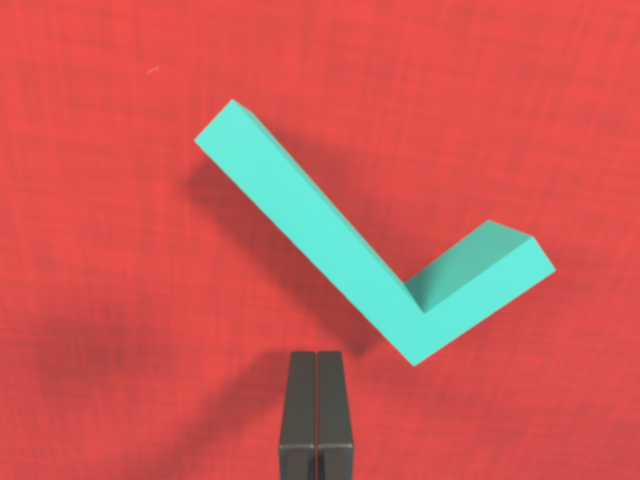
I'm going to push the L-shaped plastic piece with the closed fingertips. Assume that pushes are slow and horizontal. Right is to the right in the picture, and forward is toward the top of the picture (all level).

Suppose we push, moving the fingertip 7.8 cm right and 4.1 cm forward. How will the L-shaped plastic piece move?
It slides, and turns counterclockwise by about 40° (seen from above).

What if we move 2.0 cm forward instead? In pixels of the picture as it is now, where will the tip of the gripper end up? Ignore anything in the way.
(315, 329)

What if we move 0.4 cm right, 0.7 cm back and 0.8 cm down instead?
(325, 368)

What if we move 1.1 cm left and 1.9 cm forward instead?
(288, 331)

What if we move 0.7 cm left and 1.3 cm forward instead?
(299, 343)
